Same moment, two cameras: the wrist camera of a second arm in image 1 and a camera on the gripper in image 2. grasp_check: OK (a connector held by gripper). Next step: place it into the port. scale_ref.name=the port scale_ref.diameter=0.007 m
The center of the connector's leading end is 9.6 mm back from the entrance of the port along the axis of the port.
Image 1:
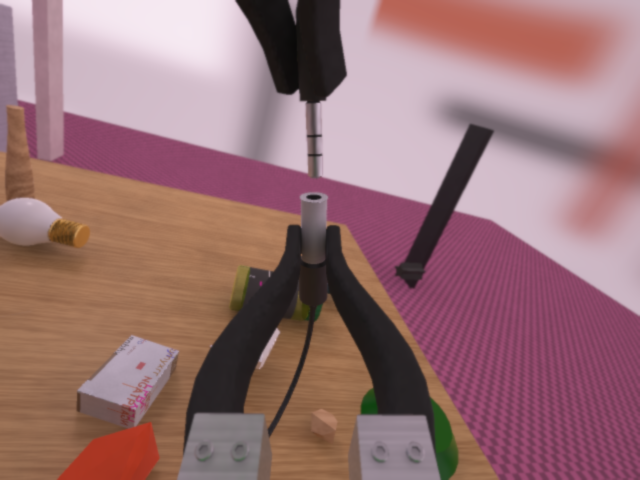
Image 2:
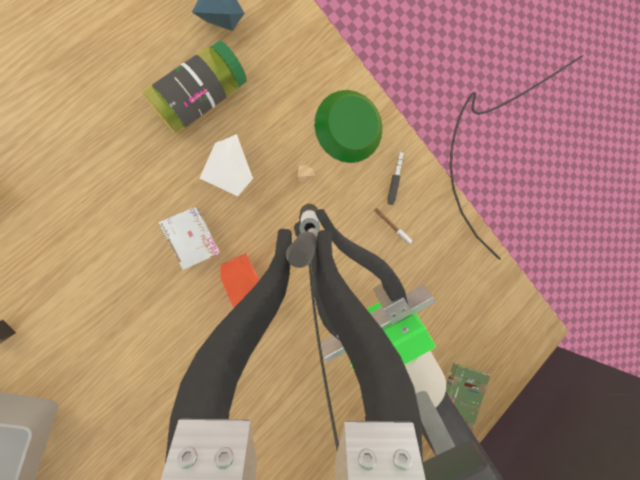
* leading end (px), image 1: [315, 177]
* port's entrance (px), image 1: [313, 197]
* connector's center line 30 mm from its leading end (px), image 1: [313, 101]
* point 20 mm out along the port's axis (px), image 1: [314, 151]
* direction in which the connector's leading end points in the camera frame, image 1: [0.03, 0.94, 0.34]
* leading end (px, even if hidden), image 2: [312, 233]
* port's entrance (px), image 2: [309, 227]
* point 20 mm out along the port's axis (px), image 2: [310, 235]
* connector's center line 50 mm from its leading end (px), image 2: [302, 250]
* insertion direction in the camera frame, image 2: [-0.03, -0.23, 0.97]
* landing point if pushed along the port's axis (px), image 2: [312, 230]
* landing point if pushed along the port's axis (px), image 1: [315, 198]

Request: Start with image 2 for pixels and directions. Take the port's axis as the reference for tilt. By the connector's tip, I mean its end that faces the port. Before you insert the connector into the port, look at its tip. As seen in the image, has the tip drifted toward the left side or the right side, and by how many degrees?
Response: The right side, 6 degrees

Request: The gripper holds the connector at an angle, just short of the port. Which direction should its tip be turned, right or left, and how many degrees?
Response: Left, 6 degrees

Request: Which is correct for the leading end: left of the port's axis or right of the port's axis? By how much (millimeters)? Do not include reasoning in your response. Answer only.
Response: right, 1.6 mm

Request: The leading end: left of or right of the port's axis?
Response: right

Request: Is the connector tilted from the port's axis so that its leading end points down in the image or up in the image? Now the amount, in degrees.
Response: down, 5°

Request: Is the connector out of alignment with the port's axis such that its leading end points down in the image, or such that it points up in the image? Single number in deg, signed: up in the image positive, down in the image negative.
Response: -5

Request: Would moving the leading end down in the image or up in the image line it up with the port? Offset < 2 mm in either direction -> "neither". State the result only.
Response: neither

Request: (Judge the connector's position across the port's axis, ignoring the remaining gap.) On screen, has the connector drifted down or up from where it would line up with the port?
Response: Down
